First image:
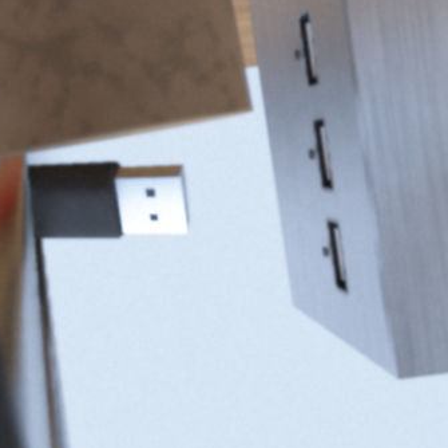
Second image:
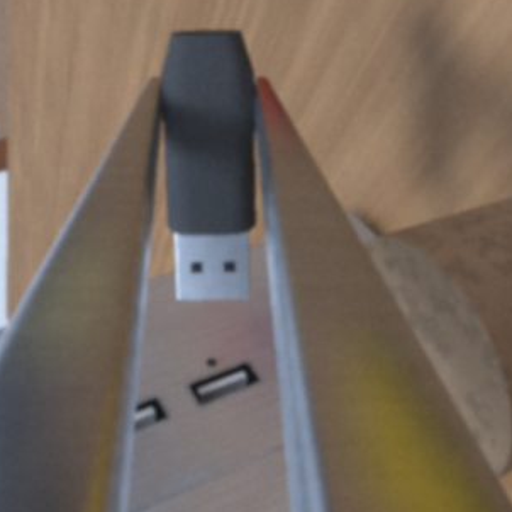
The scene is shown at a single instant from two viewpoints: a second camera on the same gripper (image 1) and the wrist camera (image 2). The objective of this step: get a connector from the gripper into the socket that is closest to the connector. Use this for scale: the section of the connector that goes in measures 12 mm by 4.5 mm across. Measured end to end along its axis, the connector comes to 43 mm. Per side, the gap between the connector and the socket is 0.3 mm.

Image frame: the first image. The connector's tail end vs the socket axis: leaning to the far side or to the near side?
Far side
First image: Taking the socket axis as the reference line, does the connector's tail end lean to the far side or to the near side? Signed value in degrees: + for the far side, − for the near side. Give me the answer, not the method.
17
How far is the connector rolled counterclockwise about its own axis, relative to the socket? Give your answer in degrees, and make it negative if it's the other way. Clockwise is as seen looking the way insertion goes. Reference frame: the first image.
-26
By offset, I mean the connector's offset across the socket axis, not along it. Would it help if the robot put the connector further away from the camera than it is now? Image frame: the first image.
Yes
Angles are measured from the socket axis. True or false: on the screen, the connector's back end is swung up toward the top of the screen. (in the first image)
True
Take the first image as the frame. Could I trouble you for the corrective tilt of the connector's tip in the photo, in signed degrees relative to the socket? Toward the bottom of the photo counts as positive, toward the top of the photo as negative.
-8°
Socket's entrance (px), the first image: (323, 154)
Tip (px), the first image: (185, 198)
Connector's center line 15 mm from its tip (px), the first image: (105, 200)
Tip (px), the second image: (213, 294)
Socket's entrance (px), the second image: (224, 383)
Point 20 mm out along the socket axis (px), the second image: (225, 302)
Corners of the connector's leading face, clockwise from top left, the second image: (178, 289), (249, 287), (250, 299), (177, 301)
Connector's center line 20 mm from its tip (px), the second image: (210, 177)
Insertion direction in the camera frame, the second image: [0.00, 0.87, 0.50]
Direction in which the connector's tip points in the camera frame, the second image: [0.03, 0.98, 0.20]
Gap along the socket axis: 26 mm
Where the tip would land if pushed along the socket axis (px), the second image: (213, 401)
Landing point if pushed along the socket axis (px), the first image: (332, 174)
